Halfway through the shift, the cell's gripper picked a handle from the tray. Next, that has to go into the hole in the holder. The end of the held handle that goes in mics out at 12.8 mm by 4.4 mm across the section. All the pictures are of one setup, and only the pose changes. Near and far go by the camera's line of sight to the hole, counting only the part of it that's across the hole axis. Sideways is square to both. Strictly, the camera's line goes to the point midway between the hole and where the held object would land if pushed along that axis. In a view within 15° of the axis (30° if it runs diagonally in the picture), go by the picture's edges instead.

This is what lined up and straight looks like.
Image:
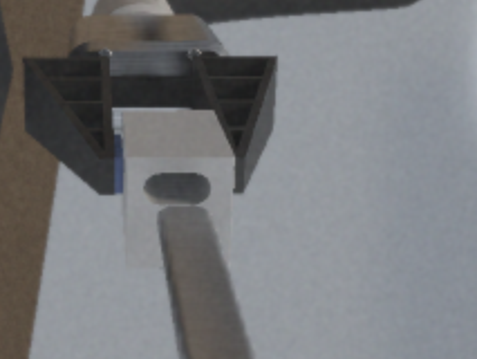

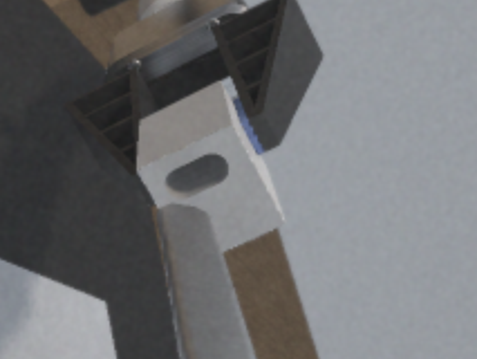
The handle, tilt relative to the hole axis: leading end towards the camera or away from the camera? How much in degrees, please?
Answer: Away, 0.3°
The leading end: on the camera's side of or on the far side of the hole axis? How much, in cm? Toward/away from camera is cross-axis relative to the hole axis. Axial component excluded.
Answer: Far side, 0.21 cm
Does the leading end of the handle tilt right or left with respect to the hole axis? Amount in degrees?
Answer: Left, 4.4°
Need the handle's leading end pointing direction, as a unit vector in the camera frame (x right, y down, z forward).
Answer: [-0.02, -0.28, 0.96]

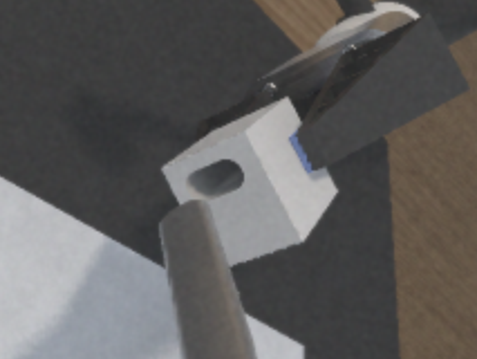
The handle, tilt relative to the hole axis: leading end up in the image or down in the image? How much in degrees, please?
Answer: Up, 2.0°
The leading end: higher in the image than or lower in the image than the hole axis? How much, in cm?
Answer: Lower, 0.06 cm
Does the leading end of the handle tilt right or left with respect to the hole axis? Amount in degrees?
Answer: Left, 29.8°
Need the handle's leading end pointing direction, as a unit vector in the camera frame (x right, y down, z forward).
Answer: [-0.02, -0.28, 0.96]

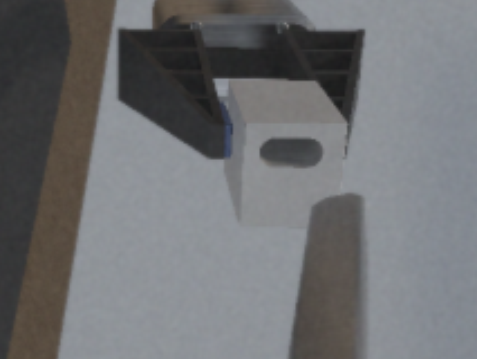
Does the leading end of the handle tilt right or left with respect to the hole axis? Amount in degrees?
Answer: Right, 14.7°
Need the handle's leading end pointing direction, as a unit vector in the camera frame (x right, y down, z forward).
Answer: [0.31, -0.31, 0.90]

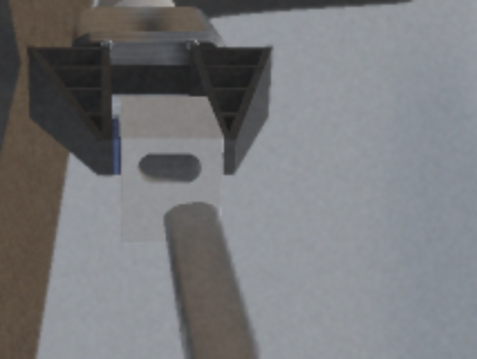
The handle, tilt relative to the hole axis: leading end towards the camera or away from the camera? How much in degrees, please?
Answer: 0.0°
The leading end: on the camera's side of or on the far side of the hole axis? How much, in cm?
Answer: Far side, 0.06 cm
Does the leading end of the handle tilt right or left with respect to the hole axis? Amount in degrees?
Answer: 0.0°
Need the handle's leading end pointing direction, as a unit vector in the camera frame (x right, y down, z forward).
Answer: [0.00, -0.28, 0.96]

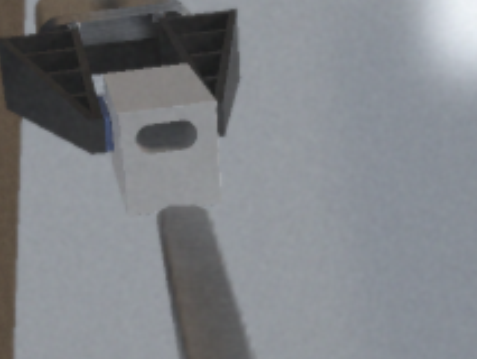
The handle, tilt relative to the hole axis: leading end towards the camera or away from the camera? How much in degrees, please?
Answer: Away, 3.4°
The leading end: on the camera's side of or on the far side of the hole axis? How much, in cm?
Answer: Far side, 0.56 cm
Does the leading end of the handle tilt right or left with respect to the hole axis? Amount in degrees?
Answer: Right, 4.5°
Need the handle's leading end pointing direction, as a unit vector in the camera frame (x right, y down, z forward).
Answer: [-0.02, -0.28, 0.96]

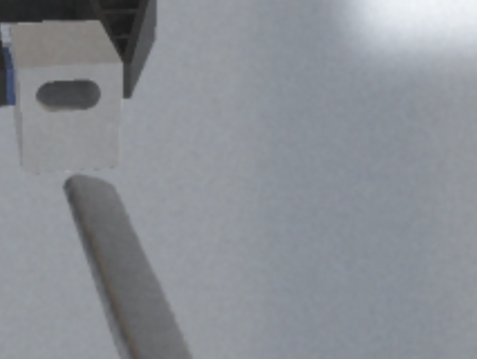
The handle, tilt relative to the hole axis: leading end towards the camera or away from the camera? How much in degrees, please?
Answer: Towards, 0.1°
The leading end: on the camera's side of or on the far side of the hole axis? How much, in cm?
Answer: Far side, 0.88 cm
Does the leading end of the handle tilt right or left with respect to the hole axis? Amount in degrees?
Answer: Left, 2.5°
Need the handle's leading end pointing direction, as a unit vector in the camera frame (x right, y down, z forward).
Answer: [-0.22, -0.36, 0.91]

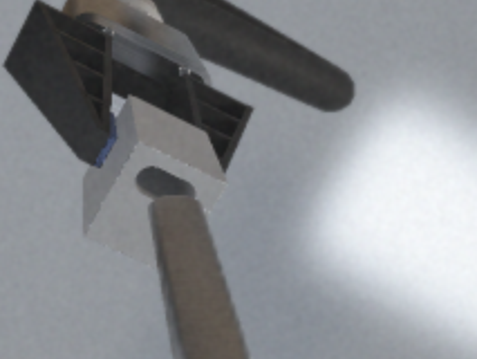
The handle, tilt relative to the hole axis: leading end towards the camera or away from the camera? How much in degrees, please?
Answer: Away, 0.2°
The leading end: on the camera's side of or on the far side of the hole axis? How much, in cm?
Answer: Camera's side, 0.58 cm
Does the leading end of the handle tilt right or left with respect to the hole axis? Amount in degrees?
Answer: Right, 0.2°
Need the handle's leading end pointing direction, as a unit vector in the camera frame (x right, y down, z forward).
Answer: [-0.03, -0.30, 0.95]
